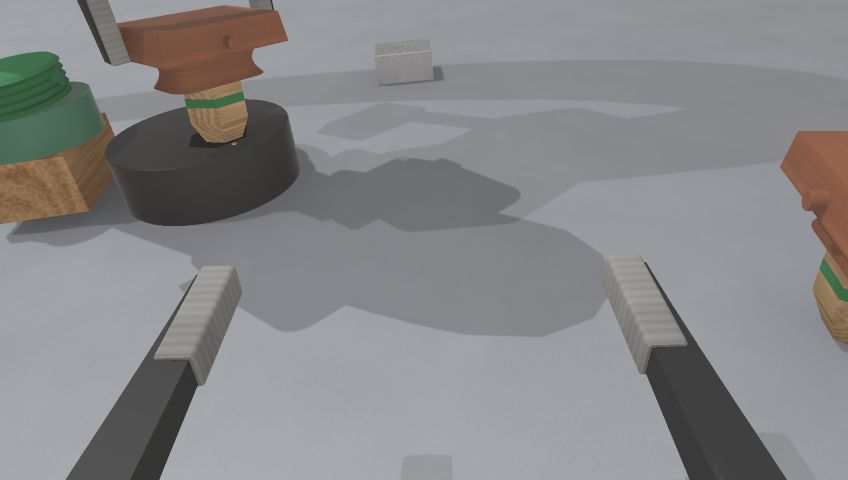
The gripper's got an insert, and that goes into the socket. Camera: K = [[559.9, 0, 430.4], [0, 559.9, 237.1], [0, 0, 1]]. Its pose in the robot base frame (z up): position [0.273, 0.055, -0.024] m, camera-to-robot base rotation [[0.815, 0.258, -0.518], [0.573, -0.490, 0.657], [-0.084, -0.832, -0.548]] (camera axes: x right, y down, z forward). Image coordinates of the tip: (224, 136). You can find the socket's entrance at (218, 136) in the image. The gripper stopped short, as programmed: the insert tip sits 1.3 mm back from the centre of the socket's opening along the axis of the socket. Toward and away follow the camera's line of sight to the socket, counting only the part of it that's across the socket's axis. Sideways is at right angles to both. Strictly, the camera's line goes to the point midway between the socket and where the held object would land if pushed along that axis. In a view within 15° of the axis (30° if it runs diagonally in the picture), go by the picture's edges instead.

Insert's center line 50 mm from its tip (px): (196, 22)
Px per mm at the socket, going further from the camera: 0.7
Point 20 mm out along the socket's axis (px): (205, 94)
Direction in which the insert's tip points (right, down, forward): [0.04, 0.86, 0.51]
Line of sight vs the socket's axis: 70°
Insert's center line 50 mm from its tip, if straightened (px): (189, 23)
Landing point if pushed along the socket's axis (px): (224, 138)
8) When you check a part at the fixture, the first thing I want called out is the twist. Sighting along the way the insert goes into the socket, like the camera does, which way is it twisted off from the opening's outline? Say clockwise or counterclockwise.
counterclockwise
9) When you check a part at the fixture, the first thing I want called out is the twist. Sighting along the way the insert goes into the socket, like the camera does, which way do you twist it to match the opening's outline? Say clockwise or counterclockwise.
clockwise
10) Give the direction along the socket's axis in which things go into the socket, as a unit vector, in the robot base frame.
[0.00, 0.00, -1.00]
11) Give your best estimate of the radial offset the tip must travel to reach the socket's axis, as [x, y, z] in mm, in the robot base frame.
[-5.6, 0.7, 0.0]
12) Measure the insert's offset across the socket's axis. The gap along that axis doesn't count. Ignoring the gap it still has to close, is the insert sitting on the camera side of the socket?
Yes
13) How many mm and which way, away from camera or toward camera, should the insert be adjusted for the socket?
5 mm away from the camera.
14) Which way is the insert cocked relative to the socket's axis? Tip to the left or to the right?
Left
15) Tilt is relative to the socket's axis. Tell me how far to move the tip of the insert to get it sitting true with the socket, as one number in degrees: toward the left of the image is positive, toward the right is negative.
-3°
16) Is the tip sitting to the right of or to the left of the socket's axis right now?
Right
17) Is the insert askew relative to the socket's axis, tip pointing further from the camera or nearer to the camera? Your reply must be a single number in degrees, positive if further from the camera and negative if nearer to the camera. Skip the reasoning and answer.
-1
